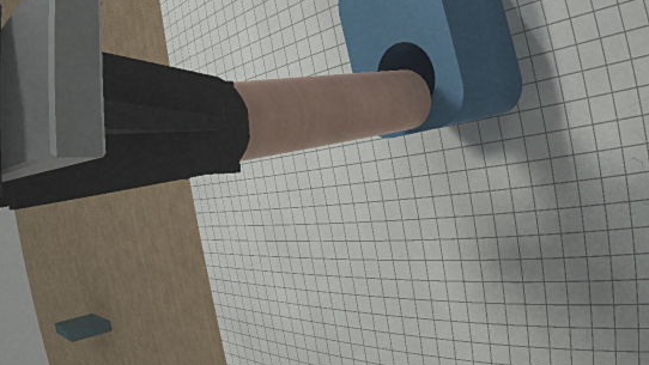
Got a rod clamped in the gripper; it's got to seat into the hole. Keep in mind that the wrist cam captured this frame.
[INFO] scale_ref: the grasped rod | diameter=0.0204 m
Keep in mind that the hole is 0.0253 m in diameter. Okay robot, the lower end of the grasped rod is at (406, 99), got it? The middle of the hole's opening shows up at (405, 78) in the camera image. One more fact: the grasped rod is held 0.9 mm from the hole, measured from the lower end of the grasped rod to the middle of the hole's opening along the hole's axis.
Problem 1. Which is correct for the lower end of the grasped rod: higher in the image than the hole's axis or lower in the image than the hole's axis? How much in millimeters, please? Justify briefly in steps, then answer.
Tip at (406, 99), hole at (405, 78)
Gap along the axis ≈ 0.9 mm
Pushed straight in, it lands at (408, 99)
Its miss has a component of 21.2 px down in the image
Scale that way ≈ 2.91 px/mm
Offset = 21.2 / 2.91 = 7.3 mm
=> 7.3 mm lower
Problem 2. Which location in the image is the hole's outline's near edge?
(434, 74)
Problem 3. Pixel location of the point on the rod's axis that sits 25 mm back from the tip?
(358, 105)
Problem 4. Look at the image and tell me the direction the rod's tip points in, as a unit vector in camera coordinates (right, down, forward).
[0.78, -0.10, 0.62]
